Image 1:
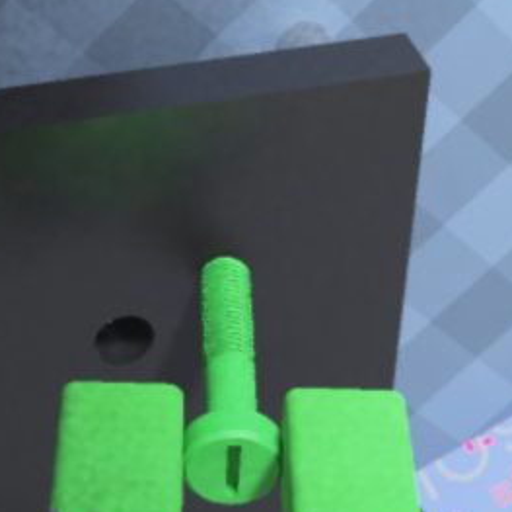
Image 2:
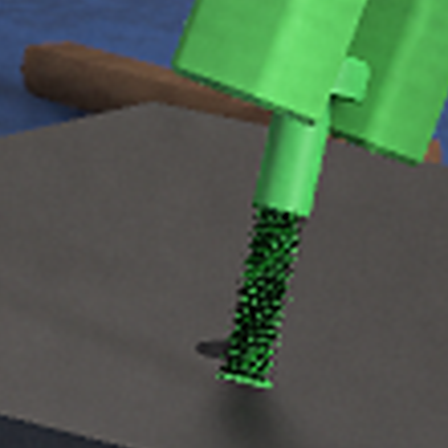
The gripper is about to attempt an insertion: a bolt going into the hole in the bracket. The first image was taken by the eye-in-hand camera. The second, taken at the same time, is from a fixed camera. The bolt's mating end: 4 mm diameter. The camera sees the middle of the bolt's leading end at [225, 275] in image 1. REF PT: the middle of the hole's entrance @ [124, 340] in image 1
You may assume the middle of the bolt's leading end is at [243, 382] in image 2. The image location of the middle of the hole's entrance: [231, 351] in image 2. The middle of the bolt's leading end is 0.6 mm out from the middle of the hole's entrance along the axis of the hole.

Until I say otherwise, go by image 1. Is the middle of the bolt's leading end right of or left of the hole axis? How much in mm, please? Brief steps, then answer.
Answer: Tip at [225, 275], hole at [124, 340]
Gap along the axis ≈ 0.6 mm
Pushed straight in, it lands at [222, 270]
Its miss has a component of 118.9 px right
Scale that way ≈ 12.21 px/mm
Offset = 118.9 / 12.21 = 9.7 mm
=> Right, 9.7 mm

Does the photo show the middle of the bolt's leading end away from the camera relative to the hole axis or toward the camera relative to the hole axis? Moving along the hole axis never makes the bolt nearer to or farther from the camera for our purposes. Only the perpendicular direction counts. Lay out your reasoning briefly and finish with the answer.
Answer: Image 1: tip at [225, 275], hole at [124, 340]
Image 2: tip at [243, 382], hole at [231, 351]
Let g be the gap along the axis, d the offset away from image 1's camera, and s the offset to the right in image 1
s ≈ 9.7 mm
In image 1 it looks -1.7 mm out along the axis: 0.67 g + 0.74 d - 0.03 s = -1.7
In image 2 it looks -2.0 mm out along the axis: 0.96 g + 0.04 d - 0.26 s = -2.0
Solving: g = 0.6 mm, d = -2.5 mm
=> Toward

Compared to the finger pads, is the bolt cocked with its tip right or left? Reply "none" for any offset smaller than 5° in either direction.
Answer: none

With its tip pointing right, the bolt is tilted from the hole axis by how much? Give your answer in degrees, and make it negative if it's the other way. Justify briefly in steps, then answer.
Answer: Tip at [225, 275]
20 mm back along its center line: [232, 447]
If it were straight, that would be at [305, 436]
The difference has a component of 71.4 px left
At about 13.46 px/mm, that's 71.4 / 13.46 = 5.3 mm
Its tail end leans asin(5.3 / 20) = 15° that way, so its tip points right
=> 15
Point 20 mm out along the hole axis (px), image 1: [194, 505]
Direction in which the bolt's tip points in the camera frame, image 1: [-0.04, -0.69, 0.72]
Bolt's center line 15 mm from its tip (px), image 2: [291, 162]
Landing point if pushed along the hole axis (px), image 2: [242, 391]

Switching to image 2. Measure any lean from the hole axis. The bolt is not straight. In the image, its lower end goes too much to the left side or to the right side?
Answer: left
